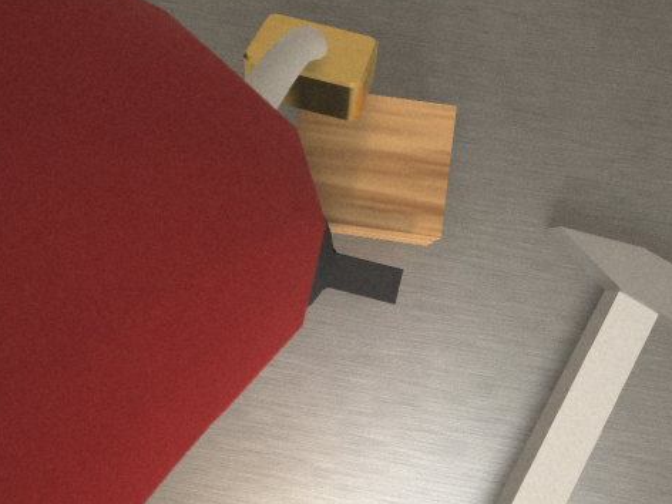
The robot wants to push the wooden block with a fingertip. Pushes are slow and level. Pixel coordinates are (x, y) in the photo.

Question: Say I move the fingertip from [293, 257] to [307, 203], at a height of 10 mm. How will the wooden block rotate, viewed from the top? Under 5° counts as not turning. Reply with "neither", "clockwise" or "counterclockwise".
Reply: clockwise
